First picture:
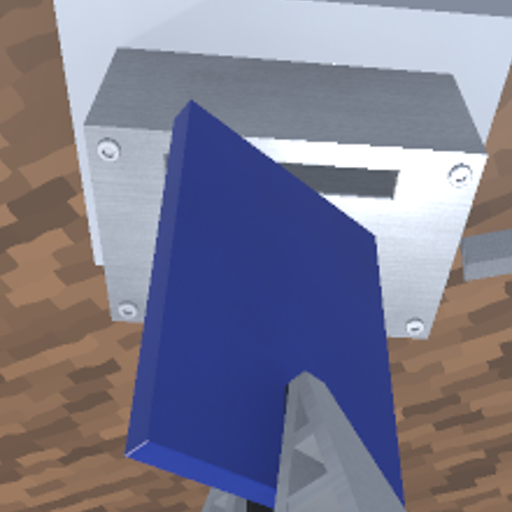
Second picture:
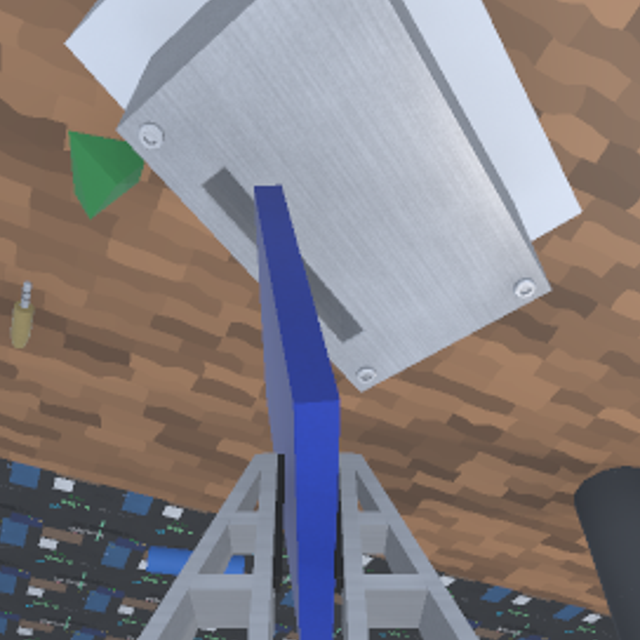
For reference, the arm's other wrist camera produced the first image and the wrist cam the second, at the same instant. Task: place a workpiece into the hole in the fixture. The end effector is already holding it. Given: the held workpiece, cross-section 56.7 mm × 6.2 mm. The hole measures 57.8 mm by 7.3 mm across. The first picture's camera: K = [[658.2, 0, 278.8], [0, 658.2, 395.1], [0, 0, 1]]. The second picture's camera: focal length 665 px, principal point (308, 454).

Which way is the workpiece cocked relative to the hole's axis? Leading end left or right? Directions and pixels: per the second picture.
Left

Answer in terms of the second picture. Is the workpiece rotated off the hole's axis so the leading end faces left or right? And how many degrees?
7 degrees left

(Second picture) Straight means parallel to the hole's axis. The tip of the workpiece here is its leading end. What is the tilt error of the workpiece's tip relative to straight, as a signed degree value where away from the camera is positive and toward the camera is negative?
+7°

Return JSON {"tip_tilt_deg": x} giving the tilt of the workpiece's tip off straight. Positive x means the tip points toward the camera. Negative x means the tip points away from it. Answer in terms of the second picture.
{"tip_tilt_deg": -7}

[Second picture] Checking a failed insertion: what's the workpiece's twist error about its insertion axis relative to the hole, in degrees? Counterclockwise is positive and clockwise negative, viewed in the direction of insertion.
-37°

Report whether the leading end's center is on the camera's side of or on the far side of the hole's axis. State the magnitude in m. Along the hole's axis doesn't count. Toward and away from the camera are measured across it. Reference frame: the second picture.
0.0034 m to the far side
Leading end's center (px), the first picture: (283, 182)
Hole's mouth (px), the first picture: (281, 177)
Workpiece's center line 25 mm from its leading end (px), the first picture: (283, 260)
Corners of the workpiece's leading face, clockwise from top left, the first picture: (190, 98), (375, 235), (357, 248), (173, 118)
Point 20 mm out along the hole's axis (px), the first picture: (282, 222)
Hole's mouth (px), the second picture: (289, 265)
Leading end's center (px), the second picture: (272, 301)
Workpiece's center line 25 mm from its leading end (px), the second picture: (282, 355)
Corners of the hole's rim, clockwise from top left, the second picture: (201, 186), (224, 168), (363, 331), (342, 343)
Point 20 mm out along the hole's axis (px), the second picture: (288, 311)
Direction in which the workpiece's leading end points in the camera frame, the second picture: [-0.13, -0.65, 0.75]
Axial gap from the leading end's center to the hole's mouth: 0.0113 m
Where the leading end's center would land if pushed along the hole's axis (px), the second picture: (274, 275)
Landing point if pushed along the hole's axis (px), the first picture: (283, 158)
